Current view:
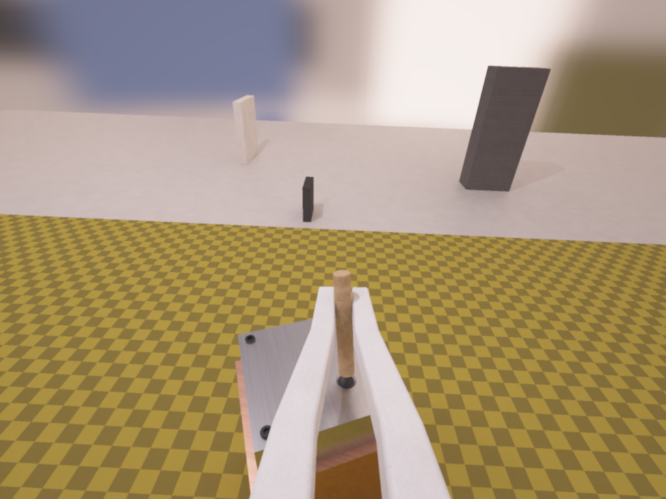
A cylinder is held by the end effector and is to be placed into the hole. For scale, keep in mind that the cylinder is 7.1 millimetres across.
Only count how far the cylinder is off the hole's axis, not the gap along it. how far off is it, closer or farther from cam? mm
farther, 1 mm
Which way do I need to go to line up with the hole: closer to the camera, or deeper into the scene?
Closer to the camera.
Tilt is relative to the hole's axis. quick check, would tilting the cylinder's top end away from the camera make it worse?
yes
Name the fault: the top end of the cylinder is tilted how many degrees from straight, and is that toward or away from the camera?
15 degrees away from the camera
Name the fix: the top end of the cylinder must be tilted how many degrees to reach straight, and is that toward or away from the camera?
15 degrees toward the camera
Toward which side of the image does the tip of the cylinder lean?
Right
